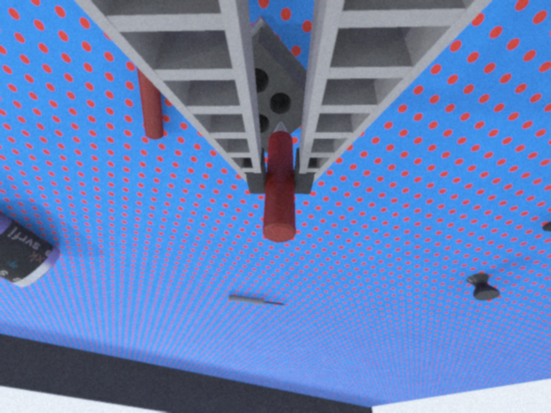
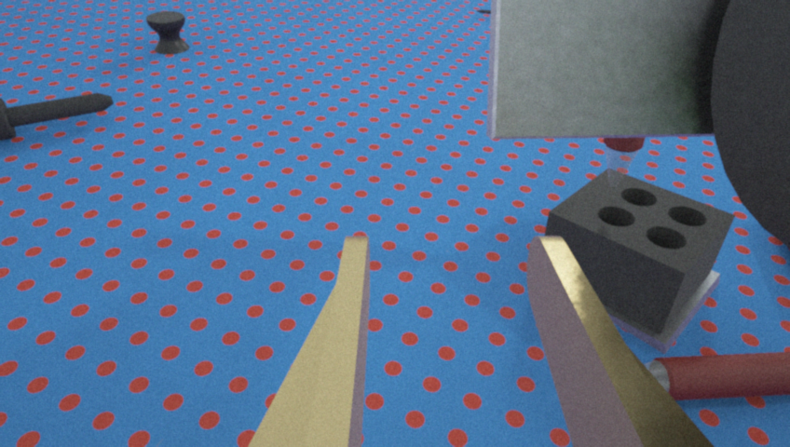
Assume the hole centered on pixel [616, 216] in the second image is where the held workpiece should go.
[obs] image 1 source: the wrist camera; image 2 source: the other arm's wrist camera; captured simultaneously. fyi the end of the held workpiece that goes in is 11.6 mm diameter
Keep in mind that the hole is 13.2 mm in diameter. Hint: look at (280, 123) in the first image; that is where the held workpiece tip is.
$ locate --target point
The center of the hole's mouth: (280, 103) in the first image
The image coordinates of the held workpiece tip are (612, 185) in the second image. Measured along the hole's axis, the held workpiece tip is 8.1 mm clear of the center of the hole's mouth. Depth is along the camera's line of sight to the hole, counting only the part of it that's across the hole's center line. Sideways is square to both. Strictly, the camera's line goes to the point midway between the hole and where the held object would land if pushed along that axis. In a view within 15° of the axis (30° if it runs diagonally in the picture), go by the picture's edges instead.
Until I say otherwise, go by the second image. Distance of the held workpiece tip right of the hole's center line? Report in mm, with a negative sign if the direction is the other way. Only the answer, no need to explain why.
-4

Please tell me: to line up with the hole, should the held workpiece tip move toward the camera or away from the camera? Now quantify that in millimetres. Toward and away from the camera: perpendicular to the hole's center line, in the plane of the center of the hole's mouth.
Toward, 7 mm

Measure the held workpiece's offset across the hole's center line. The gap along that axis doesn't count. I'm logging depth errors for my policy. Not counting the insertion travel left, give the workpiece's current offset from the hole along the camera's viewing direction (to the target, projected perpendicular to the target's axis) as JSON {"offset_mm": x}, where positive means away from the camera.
{"offset_mm": 7}

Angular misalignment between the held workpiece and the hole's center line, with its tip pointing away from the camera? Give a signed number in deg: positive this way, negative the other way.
-3
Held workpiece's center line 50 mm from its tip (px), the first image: (279, 184)
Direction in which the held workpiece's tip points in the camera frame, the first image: [0.03, -0.77, 0.64]
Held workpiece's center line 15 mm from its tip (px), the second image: (621, 148)
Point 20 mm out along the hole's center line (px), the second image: (629, 169)
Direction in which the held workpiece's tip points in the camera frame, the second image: [0.01, 0.84, 0.54]
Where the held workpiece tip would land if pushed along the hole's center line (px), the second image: (607, 204)
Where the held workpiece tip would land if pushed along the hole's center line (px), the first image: (280, 116)

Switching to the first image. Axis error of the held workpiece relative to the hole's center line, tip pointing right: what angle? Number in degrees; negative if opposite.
0

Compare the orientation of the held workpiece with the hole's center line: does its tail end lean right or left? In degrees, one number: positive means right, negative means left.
0

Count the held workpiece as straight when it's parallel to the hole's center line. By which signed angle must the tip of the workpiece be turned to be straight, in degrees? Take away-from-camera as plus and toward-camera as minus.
+3°

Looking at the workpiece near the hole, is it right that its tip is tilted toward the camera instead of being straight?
Yes
